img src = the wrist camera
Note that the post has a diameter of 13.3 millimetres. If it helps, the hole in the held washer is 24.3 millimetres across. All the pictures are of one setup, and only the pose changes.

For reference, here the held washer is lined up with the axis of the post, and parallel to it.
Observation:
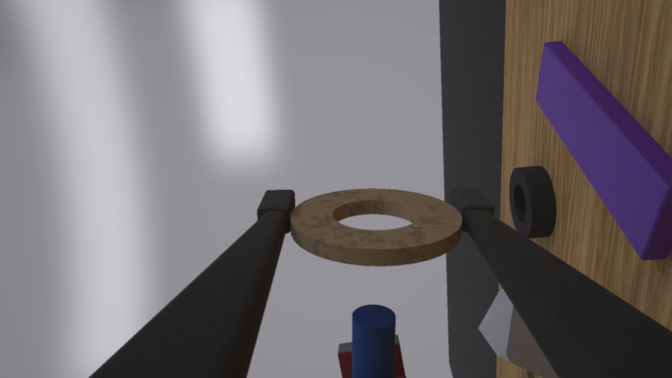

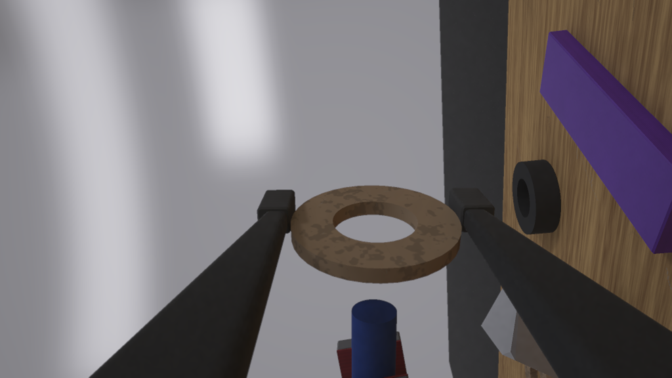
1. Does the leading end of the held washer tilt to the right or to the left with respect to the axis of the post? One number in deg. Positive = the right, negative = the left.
-0.7
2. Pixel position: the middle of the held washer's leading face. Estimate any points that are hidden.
[374, 234]
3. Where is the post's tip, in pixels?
[374, 310]
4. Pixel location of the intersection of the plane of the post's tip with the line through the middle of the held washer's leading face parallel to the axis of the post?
[373, 300]

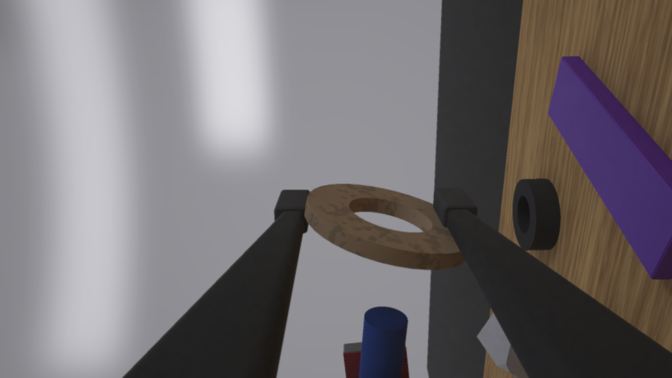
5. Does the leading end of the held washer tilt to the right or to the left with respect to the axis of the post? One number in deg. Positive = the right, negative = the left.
-8.8
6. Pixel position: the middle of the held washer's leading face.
[386, 228]
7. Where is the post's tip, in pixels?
[386, 318]
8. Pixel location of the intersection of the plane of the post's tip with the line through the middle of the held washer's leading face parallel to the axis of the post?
[378, 316]

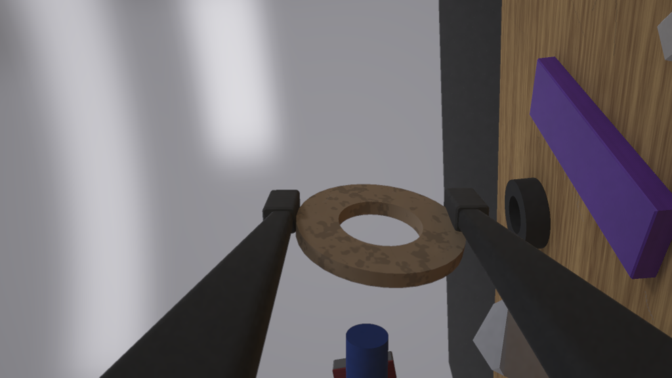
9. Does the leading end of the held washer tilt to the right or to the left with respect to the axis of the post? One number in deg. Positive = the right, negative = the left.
-5.9
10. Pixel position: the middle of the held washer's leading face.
[378, 235]
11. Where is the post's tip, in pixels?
[367, 335]
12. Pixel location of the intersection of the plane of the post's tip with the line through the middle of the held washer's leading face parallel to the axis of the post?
[377, 335]

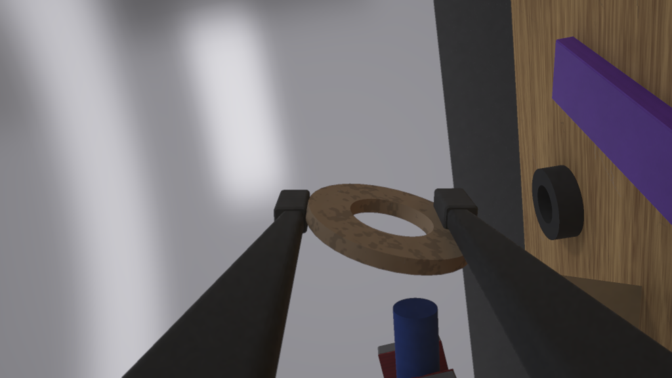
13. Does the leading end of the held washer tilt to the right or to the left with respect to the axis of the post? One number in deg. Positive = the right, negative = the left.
-16.5
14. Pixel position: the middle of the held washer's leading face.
[388, 230]
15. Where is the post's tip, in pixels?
[415, 307]
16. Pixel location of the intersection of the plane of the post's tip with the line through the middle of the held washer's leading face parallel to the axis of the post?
[392, 308]

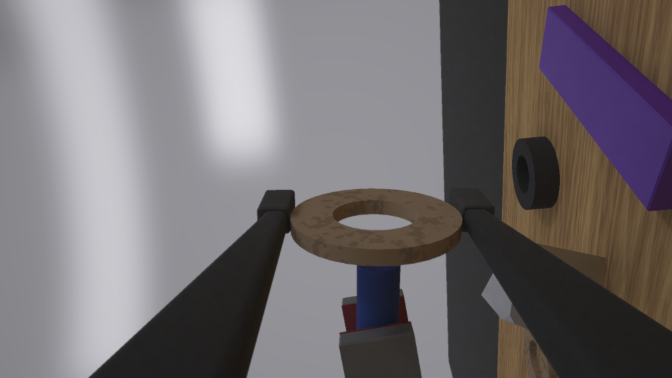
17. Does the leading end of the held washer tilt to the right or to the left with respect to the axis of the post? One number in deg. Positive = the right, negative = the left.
0.1
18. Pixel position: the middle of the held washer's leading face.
[374, 229]
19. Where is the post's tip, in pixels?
[378, 260]
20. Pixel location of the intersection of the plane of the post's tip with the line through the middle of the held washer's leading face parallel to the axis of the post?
[374, 267]

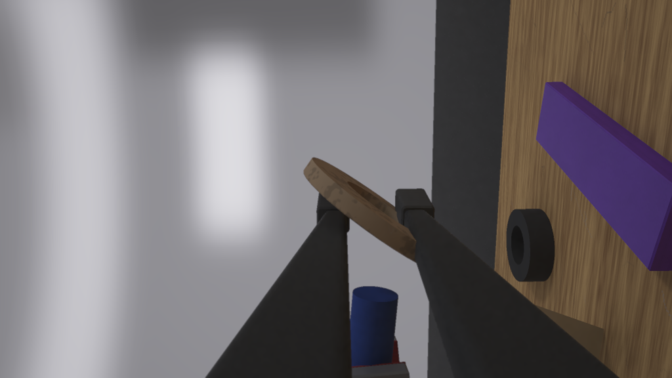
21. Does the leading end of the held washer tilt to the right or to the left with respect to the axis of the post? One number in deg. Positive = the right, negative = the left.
-30.4
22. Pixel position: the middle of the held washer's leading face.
[372, 219]
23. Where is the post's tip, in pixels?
[375, 293]
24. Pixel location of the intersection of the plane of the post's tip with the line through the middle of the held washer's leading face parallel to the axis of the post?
[366, 292]

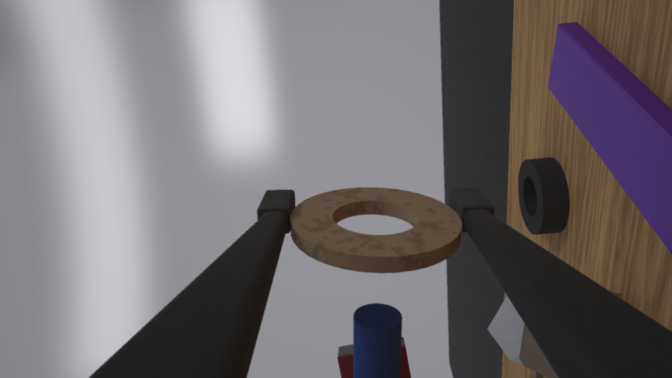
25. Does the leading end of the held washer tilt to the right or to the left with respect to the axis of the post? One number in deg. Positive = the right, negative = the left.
-1.4
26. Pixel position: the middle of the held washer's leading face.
[374, 231]
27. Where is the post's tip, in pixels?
[377, 315]
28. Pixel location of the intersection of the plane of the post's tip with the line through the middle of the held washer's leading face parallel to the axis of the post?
[373, 291]
